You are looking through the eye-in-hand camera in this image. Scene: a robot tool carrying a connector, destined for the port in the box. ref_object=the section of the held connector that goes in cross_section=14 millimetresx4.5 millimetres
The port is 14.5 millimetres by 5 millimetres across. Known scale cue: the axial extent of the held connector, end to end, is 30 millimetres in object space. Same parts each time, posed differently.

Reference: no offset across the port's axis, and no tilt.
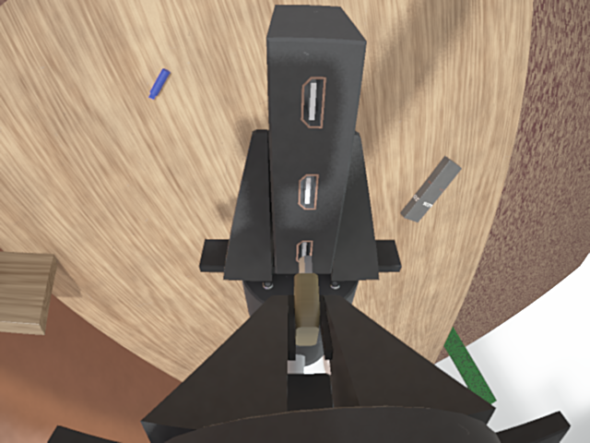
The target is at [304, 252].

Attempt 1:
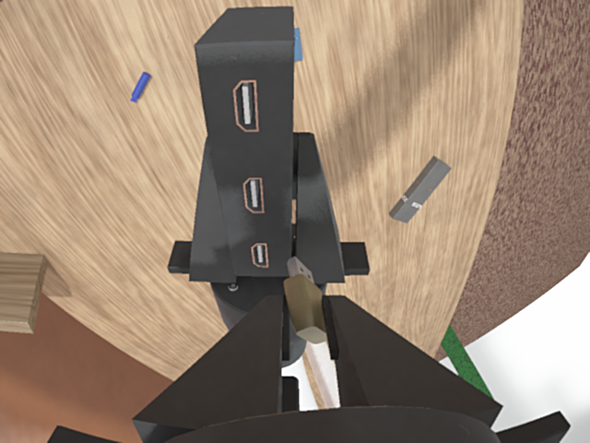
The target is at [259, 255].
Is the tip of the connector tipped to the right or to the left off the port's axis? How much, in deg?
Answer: Left, 10°
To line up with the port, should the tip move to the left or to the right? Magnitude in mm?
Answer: Left, 15 mm
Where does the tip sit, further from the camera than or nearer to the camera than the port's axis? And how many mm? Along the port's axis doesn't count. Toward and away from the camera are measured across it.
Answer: Nearer, 1 mm
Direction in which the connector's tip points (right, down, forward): [-0.18, -0.72, 0.67]

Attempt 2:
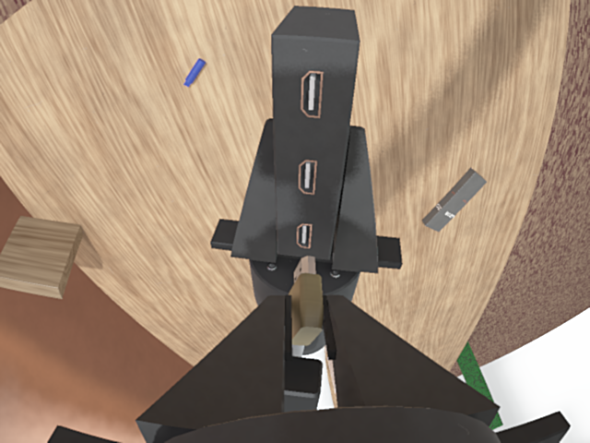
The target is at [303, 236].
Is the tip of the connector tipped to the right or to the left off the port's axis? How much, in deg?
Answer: Left, 8°
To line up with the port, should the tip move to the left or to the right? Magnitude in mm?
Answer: Left, 1 mm
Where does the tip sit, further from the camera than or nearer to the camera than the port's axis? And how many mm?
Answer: Nearer, 3 mm
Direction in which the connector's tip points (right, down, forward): [-0.01, -0.74, 0.68]

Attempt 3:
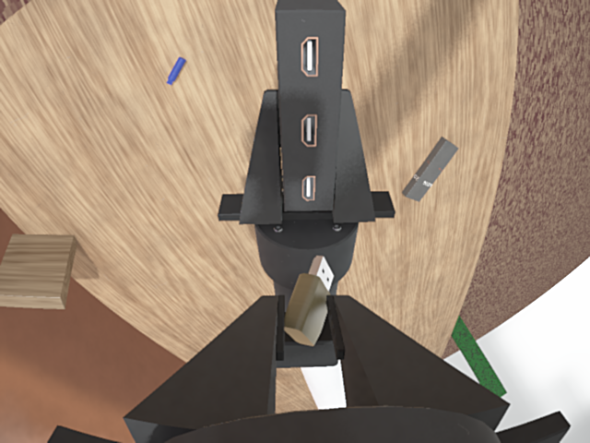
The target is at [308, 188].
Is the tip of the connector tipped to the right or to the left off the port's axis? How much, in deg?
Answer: Right, 20°
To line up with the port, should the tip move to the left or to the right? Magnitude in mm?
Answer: Left, 4 mm
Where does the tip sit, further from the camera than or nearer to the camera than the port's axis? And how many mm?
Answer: Nearer, 1 mm
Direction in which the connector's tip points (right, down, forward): [0.32, -0.78, 0.54]

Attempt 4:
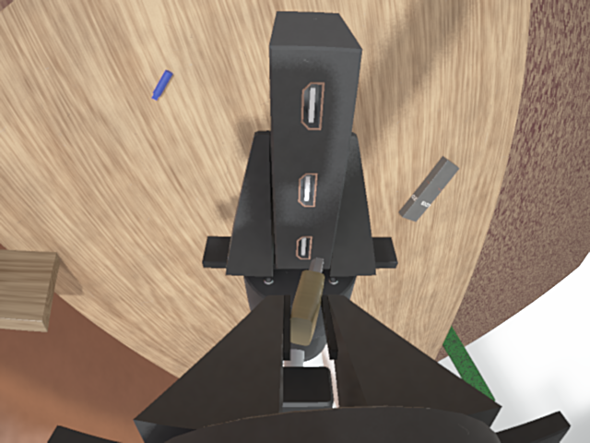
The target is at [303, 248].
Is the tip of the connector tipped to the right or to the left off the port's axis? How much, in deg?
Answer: Right, 13°
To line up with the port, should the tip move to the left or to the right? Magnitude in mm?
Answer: Left, 5 mm
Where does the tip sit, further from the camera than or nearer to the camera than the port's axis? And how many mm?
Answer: Nearer, 1 mm
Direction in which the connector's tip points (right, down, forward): [0.22, -0.60, 0.77]

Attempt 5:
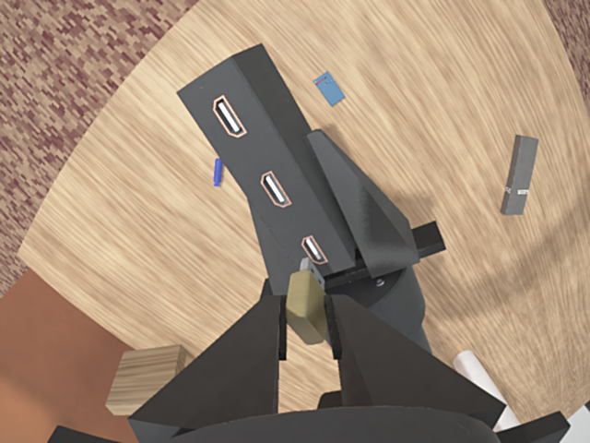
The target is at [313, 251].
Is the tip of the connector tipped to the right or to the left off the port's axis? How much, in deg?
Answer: 0°
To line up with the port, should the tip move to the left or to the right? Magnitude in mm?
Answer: 0 mm
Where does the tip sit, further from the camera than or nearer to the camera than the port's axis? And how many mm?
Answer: 0 mm
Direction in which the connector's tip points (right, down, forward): [0.10, -0.58, 0.81]

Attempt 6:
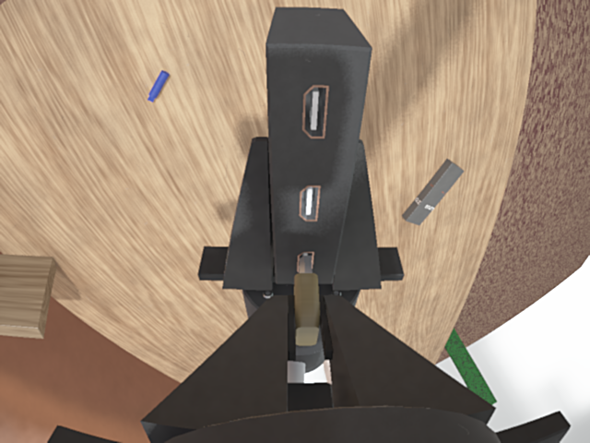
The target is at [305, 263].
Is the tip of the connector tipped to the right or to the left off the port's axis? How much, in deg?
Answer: 0°
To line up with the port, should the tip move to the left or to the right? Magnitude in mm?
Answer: 0 mm
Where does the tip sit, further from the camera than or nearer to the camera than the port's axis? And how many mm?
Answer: 0 mm
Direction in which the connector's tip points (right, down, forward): [-0.01, -0.74, 0.68]

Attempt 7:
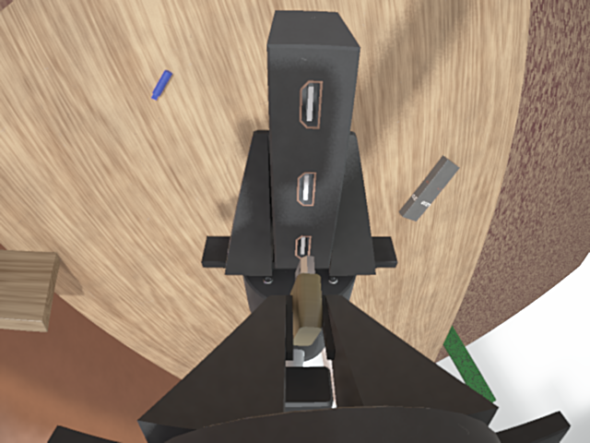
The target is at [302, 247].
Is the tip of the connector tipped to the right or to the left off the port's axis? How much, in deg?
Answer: 0°
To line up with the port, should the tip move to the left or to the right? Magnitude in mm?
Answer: 0 mm
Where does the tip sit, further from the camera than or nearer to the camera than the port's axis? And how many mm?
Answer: Nearer, 3 mm
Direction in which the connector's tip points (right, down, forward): [-0.01, -0.74, 0.68]
